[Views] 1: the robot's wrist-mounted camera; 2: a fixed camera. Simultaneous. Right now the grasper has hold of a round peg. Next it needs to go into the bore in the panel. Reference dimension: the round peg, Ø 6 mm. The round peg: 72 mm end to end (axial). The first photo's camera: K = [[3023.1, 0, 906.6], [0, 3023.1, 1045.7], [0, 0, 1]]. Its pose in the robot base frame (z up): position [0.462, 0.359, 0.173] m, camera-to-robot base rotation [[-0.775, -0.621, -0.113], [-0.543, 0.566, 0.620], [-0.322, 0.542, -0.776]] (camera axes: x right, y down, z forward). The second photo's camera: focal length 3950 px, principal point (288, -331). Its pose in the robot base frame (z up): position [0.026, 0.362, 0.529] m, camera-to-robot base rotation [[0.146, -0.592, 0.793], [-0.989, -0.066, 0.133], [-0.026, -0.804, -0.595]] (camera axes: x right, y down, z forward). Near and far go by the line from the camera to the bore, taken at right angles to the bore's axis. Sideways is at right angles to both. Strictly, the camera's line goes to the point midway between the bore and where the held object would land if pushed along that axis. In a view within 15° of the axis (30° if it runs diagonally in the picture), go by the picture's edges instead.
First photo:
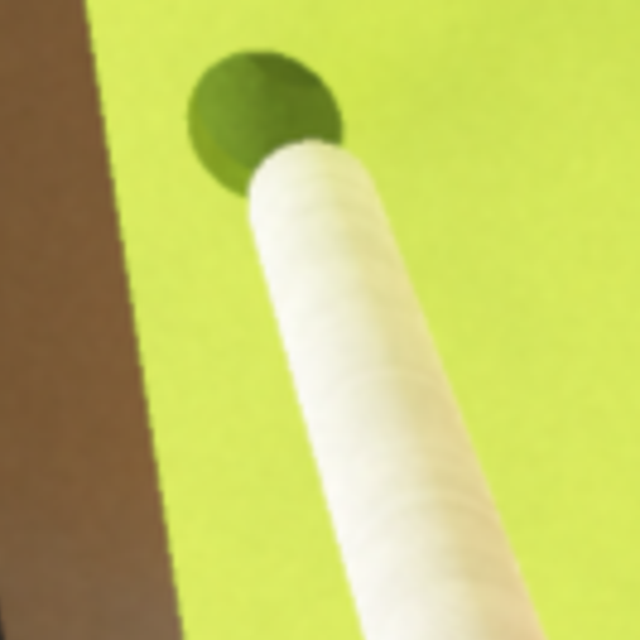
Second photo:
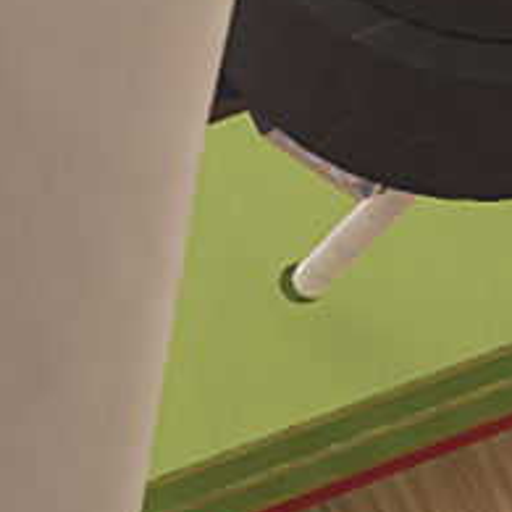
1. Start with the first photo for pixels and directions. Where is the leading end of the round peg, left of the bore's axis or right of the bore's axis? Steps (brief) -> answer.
Tip at (313, 205), bore at (265, 127)
Gap along the axis ≈ 8.4 mm
Pushed straight in, it lands at (330, 146)
Its miss has a component of 67.9 px right
Scale that way ≈ 21.18 px/mm
Offset = 67.9 / 21.18 = 3.2 mm
Answer: right

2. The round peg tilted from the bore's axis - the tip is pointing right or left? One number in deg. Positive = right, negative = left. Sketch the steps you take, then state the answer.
Tip at (313, 205)
30 mm back along its center line: (398, 464)
If it were straight, that would be at (236, 475)
The difference has a component of 150.5 px right
At about 26.35 px/mm, that's 150.5 / 26.35 = 5.7 mm
Its rear end leans asin(5.7 / 30) = 11° that way, so its tip points left
Answer: -11
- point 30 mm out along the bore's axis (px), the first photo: (182, 368)
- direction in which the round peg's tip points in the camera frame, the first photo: [-0.26, -0.56, 0.79]
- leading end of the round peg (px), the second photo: (310, 280)
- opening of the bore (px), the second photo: (300, 283)
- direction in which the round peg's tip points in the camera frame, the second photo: [-0.22, 0.37, 0.90]
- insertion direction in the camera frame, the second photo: [-0.14, 0.55, 0.83]
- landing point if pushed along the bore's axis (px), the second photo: (303, 300)

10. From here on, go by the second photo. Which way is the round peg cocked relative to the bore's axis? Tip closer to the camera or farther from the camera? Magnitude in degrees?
farther, 9°

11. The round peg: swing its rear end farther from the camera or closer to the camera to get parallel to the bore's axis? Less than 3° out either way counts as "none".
farther
